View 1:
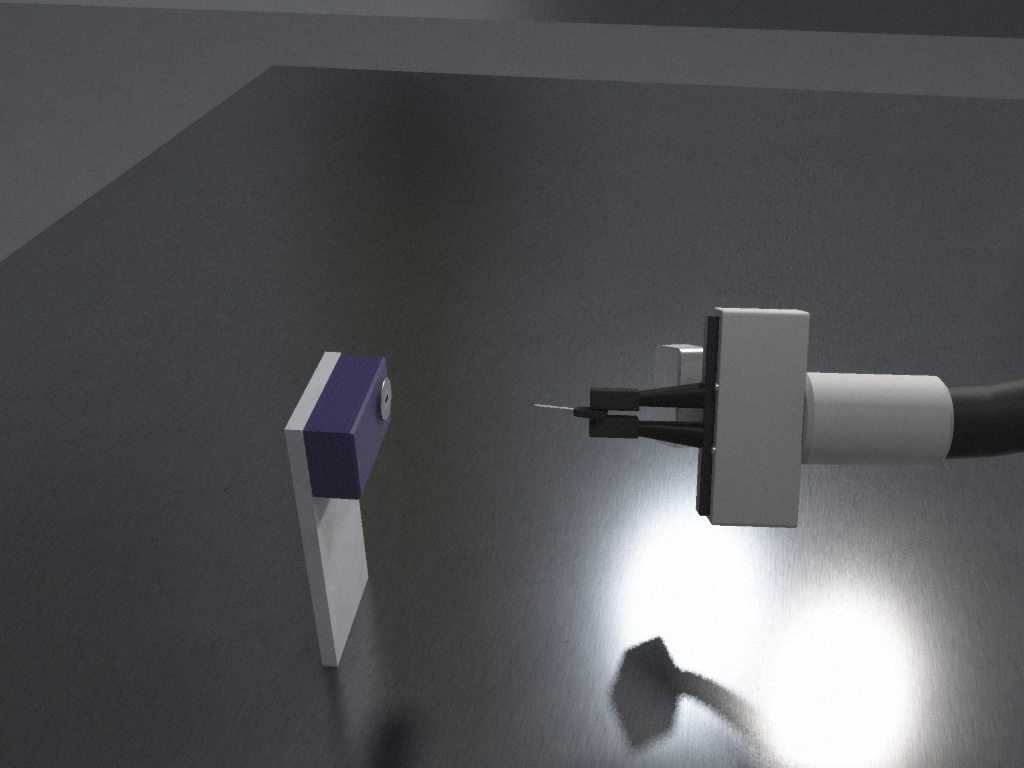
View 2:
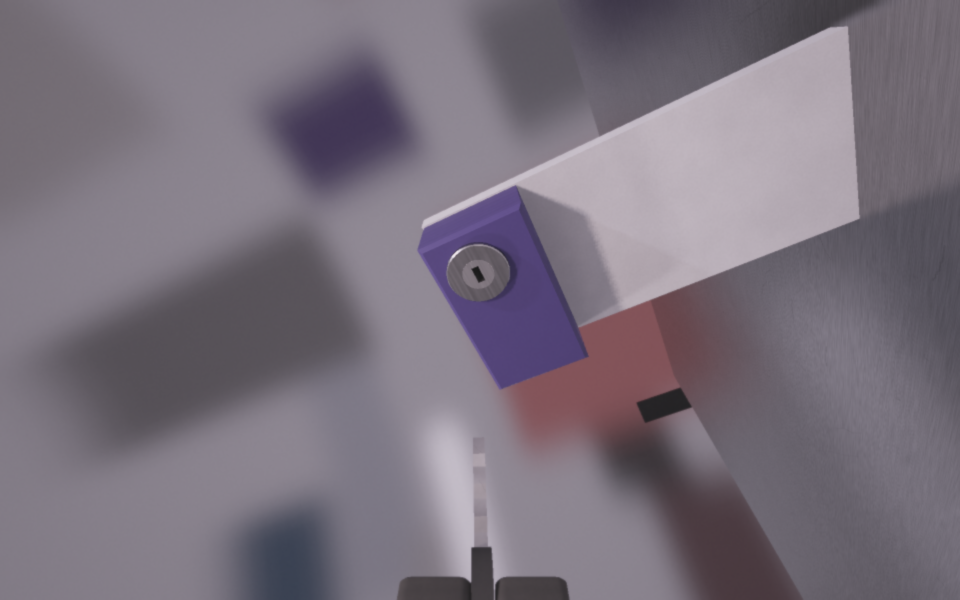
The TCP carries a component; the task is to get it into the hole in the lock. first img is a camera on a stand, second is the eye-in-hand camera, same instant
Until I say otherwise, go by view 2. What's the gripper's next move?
Tilt the component's rear end 10° closer to the camera, pivoting on its tip. Twist it 25° counterclockwise, as seen from its rear end. Then guide it straight in.
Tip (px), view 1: x=533, y=406
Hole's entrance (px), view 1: x=386, y=399
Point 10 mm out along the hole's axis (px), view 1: x=404, y=400
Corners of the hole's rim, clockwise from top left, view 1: x=387, y=393, x=388, y=398, x=385, y=404, x=384, y=400
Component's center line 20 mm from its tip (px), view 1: x=569, y=410
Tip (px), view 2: x=478, y=439
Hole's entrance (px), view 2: x=478, y=274
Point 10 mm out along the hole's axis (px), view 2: x=478, y=286
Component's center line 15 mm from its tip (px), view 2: x=480, y=508
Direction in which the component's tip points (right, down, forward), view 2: [-0.03, -0.64, 0.77]
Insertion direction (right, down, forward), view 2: [-0.01, -0.49, 0.87]
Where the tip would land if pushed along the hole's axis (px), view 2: x=478, y=274
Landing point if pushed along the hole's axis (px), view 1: x=386, y=399
